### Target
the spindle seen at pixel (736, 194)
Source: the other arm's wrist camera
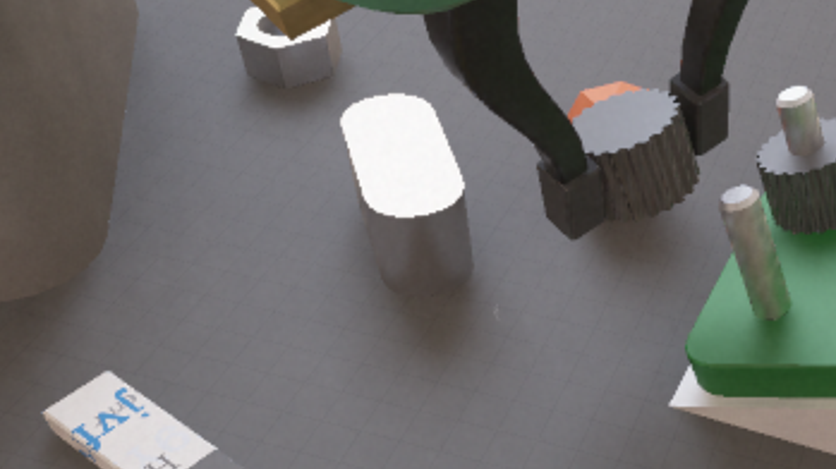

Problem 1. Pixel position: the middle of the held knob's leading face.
x=644, y=187
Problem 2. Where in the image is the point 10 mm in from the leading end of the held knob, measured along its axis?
x=630, y=148
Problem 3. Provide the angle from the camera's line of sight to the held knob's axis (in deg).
60
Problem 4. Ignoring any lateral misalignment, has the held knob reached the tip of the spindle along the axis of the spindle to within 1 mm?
Yes
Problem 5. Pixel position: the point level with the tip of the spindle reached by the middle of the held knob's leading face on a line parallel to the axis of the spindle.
x=645, y=191
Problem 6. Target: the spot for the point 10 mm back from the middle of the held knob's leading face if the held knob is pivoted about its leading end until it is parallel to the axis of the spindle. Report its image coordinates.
x=629, y=147
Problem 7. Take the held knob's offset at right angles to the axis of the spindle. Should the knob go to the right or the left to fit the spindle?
It should go to the right.
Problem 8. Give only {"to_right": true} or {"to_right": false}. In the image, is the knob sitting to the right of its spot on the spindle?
{"to_right": false}
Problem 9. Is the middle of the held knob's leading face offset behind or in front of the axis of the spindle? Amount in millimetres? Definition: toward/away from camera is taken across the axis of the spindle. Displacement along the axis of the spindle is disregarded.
14.7 mm behind
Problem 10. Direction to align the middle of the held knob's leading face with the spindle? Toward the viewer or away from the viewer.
Toward
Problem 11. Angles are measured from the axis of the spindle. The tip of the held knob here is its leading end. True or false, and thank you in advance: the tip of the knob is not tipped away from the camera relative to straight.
False
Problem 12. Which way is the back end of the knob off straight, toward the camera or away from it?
Toward the camera, by 3°.
